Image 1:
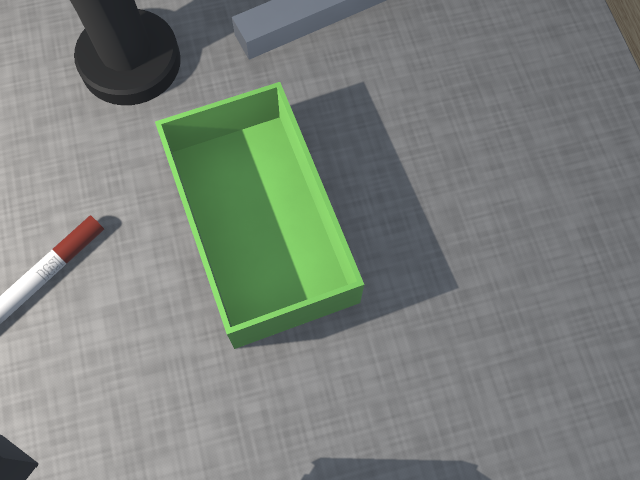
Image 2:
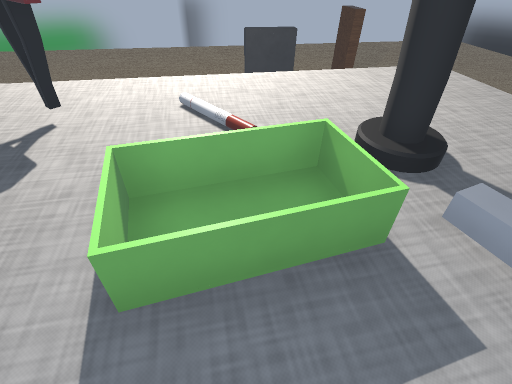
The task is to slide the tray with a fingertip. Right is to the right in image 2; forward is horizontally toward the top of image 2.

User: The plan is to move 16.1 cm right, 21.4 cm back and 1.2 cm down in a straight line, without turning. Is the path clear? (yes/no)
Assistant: no
